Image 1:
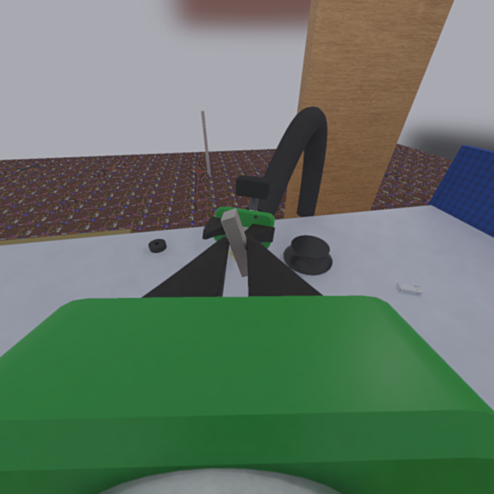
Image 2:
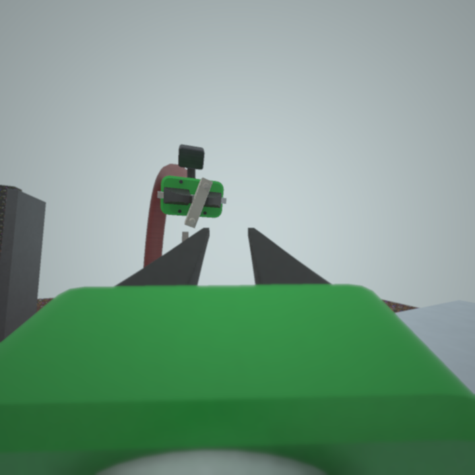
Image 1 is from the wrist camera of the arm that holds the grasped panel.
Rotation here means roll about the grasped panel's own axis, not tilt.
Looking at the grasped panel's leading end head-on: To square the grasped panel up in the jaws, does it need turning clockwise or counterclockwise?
Counterclockwise
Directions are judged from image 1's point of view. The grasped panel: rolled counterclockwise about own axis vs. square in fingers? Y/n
Yes
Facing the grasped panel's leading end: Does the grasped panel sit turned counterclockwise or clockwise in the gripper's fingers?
Clockwise
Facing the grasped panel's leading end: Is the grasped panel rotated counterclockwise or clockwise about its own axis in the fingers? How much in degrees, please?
Clockwise, 17 degrees
